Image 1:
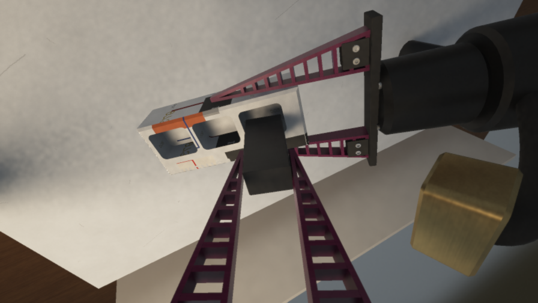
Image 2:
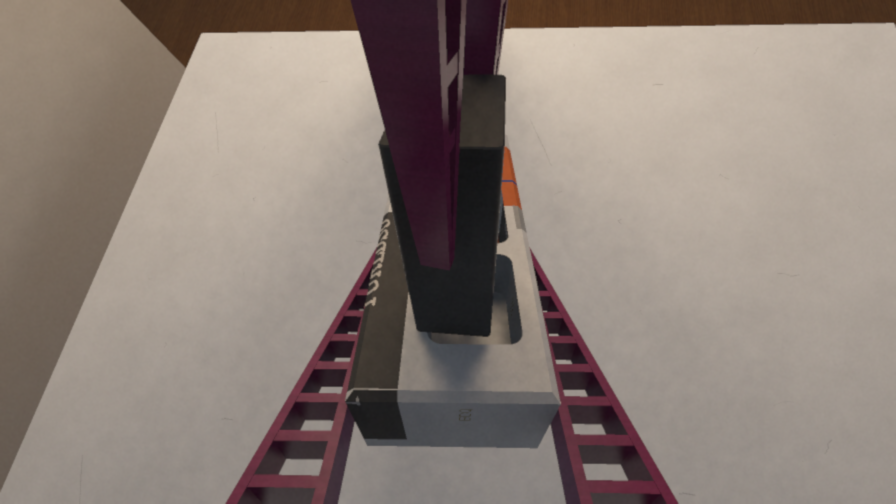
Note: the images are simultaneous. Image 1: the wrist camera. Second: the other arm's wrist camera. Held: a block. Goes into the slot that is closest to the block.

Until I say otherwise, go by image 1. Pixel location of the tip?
[265, 127]
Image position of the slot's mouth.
[263, 122]
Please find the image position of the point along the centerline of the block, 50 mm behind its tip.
[268, 171]
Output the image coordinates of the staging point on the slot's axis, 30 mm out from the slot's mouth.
[262, 144]
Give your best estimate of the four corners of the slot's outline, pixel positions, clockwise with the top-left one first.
[236, 113], [280, 102], [287, 131], [247, 140]
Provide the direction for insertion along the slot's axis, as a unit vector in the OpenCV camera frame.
[-0.01, -0.62, 0.79]
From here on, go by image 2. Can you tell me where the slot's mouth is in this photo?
[473, 294]
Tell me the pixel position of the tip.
[457, 293]
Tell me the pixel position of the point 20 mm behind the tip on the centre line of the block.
[455, 247]
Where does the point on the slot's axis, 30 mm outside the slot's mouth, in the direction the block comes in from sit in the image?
[478, 219]
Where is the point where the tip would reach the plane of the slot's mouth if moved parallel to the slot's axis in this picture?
[457, 295]
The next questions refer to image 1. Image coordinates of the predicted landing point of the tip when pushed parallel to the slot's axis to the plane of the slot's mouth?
[265, 127]
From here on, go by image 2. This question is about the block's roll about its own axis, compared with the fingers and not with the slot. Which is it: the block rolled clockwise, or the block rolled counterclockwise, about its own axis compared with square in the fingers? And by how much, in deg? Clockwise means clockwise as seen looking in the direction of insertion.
counterclockwise, 9°
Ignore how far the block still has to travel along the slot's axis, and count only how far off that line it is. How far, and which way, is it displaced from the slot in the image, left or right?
5 mm left
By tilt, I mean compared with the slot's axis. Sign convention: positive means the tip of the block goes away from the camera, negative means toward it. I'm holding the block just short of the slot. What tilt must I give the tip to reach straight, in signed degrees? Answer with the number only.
-2
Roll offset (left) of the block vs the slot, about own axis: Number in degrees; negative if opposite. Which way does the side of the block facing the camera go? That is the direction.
6
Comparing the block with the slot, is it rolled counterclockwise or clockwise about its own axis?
clockwise
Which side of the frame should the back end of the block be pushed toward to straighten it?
Right
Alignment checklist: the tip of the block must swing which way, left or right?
left
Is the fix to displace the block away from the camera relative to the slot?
Yes
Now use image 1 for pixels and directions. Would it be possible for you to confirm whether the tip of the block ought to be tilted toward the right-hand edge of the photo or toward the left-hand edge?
It ought to be tilted toward the right-hand edge.
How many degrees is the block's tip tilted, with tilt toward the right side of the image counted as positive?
-2°
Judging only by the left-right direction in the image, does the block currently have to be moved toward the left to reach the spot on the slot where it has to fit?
Yes
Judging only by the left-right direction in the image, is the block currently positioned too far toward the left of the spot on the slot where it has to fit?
No
